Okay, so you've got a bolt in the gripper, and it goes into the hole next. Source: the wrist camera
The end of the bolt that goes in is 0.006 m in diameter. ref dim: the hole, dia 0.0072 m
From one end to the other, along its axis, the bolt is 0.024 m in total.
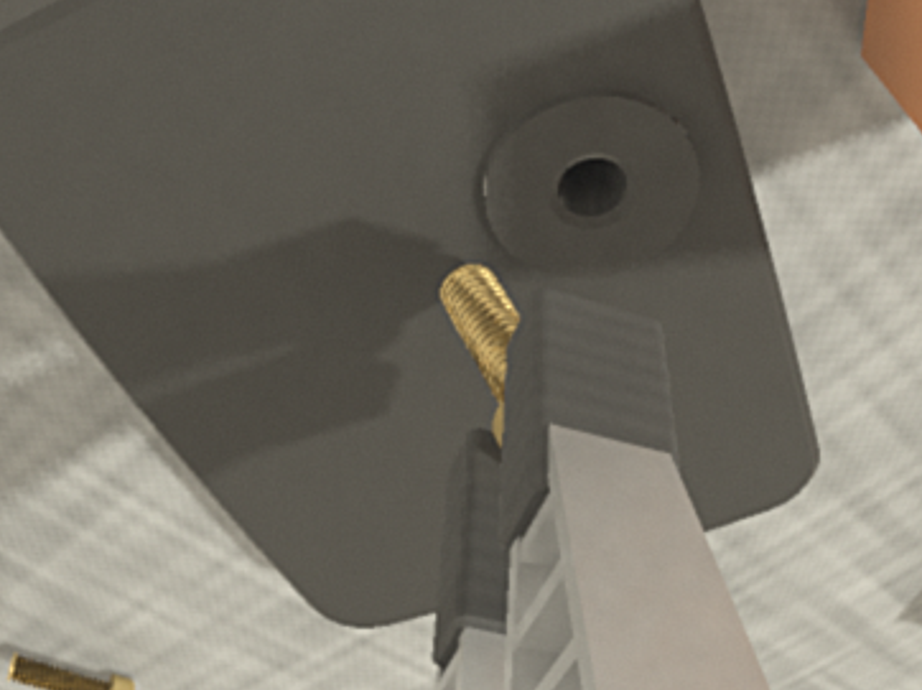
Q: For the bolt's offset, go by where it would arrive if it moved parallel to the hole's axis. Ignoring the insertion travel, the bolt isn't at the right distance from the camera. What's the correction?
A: Bring it closer to the camera.
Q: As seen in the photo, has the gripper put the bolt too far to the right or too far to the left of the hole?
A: It has put it too far to the left.
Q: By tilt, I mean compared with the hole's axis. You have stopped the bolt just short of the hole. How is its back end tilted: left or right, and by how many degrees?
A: Right, 16°
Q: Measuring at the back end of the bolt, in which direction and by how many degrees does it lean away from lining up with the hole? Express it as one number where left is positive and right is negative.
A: -16°
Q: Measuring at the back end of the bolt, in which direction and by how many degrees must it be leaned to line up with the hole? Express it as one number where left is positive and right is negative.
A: +16°
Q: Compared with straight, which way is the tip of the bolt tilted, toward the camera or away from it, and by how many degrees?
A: Toward the camera, 4°
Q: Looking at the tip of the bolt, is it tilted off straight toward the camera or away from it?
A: Toward
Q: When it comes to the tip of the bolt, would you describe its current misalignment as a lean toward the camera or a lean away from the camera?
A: Toward
